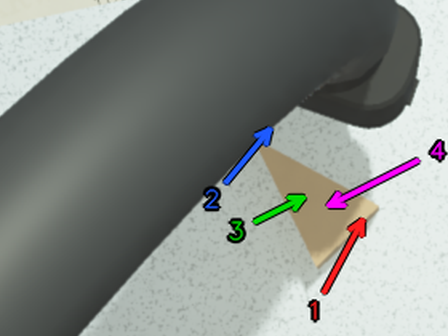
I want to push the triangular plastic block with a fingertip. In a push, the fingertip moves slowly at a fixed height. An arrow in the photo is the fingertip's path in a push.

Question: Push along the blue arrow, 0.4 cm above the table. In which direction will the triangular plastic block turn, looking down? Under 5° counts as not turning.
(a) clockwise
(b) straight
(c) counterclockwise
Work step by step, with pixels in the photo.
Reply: The push goes from [226, 182] to [269, 129].
In the photo, it goes mostly up.
The center of mass is at [316, 205].
The push's line passes left of the center of mass.
Pushing up, left of the center of mass, turns it clockwise.
Answer: a
